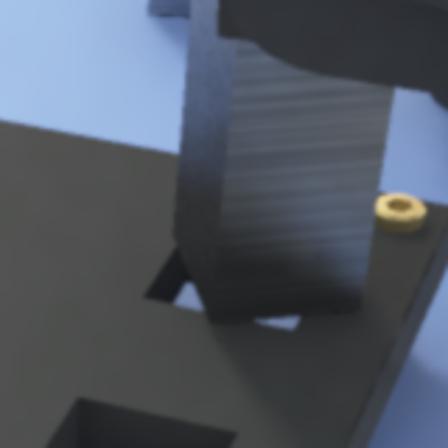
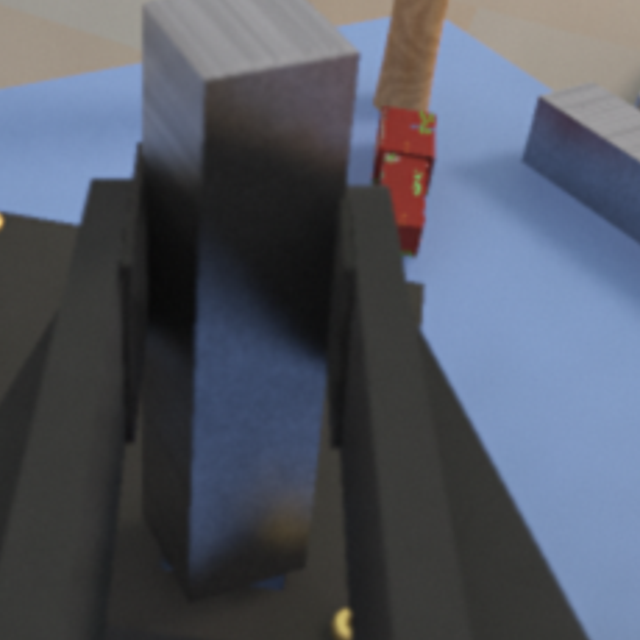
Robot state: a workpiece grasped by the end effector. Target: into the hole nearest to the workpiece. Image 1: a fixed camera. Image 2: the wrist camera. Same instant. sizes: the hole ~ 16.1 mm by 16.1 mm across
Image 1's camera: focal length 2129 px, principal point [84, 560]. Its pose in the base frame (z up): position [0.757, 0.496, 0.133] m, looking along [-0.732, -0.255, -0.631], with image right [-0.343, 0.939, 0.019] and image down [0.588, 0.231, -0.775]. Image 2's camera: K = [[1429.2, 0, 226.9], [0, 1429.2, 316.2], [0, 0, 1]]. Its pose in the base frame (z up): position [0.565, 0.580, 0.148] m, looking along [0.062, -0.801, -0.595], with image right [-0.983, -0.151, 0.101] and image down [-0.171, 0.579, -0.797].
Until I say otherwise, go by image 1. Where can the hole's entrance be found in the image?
[240, 274]
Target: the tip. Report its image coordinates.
[264, 276]
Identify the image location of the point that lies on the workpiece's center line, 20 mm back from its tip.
[283, 107]
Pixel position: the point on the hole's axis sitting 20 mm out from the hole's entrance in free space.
[253, 99]
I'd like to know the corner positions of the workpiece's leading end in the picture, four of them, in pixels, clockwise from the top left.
[179, 243], [311, 231], [351, 311], [213, 325]
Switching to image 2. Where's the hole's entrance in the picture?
[228, 534]
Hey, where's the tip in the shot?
[222, 544]
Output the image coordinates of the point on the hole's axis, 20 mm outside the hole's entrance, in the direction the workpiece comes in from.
[245, 416]
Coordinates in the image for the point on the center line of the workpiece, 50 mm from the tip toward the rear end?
[239, 221]
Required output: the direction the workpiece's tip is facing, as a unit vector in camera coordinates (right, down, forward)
[-0.04, 0.78, 0.62]
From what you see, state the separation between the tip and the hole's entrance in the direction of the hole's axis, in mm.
0.7 mm
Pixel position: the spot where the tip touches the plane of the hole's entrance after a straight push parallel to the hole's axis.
[222, 548]
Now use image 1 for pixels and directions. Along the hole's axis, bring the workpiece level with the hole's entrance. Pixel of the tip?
[263, 282]
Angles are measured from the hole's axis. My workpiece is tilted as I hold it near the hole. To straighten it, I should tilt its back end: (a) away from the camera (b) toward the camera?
a
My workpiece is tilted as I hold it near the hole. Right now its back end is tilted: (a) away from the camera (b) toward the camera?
b
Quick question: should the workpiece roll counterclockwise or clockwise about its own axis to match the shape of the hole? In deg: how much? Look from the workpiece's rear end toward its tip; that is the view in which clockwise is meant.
clockwise, 32 degrees
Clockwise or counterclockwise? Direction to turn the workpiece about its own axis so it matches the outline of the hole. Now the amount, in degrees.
clockwise, 32 degrees
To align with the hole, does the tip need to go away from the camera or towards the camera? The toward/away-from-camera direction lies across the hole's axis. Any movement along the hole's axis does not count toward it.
away
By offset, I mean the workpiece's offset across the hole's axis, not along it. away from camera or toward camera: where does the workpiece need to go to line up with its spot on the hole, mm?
away from camera, 1.1 mm
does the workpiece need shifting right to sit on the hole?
no
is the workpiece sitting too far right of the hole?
yes
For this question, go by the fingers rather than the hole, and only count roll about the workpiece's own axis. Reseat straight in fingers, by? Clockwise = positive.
+24°
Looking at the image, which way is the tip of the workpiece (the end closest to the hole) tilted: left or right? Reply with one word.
left
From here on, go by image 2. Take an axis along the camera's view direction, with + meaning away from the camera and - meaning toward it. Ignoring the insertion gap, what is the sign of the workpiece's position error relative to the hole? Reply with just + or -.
-
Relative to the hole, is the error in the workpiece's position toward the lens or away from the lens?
Toward the lens
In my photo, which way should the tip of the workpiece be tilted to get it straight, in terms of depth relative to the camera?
Toward the camera
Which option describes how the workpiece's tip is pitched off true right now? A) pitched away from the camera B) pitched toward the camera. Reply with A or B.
A
